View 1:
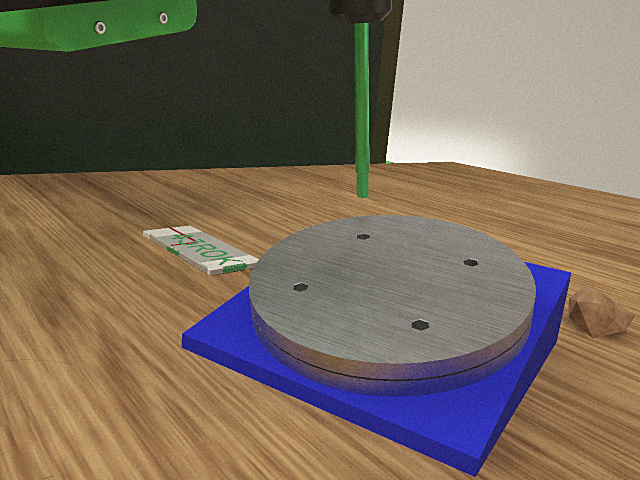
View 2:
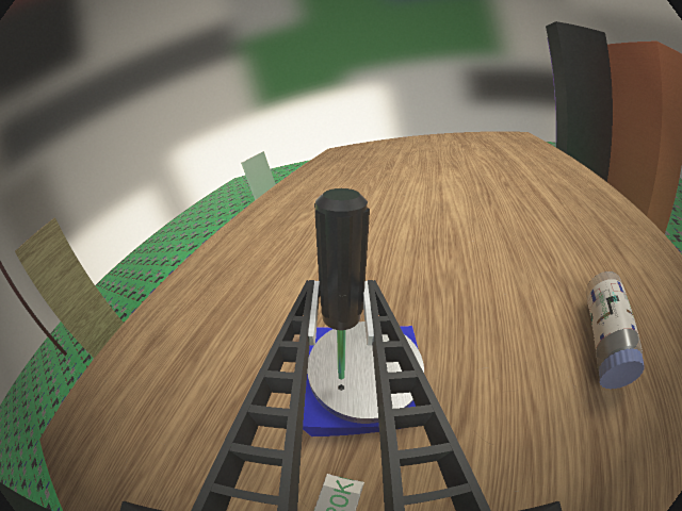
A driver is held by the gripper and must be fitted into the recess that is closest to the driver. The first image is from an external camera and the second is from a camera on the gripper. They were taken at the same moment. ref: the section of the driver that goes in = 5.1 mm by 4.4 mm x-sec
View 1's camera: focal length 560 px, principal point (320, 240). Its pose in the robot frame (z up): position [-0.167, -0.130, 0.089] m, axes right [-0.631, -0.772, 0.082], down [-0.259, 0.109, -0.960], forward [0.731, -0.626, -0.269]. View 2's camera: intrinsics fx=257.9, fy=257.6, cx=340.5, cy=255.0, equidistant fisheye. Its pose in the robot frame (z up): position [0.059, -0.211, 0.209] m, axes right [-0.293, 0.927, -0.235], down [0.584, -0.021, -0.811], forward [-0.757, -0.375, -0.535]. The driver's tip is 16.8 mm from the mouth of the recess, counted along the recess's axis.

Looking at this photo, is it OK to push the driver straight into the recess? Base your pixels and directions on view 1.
Yes. It's lined up and straight, so push it straight in.
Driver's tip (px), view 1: (362, 196)
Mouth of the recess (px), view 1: (363, 236)
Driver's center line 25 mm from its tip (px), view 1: (361, 131)
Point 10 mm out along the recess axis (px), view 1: (362, 212)
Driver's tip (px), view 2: (341, 376)
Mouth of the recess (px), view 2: (341, 387)
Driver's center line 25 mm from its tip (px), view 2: (341, 357)
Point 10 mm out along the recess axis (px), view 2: (341, 381)
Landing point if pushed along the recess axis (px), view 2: (341, 387)
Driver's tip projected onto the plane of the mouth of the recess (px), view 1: (363, 236)
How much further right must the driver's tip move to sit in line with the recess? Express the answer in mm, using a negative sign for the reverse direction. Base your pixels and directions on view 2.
0
